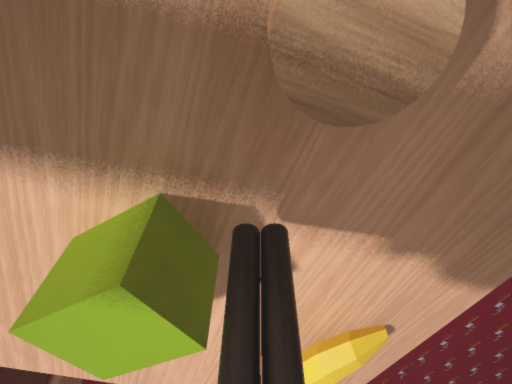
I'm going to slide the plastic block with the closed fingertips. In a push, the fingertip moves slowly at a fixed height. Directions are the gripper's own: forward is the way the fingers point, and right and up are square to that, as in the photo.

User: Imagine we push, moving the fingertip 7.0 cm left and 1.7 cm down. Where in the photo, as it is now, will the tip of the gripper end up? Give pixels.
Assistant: (121, 261)

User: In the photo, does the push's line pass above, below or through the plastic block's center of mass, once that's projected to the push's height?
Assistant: Above it

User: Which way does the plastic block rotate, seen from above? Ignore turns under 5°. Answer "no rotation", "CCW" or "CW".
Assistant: CCW
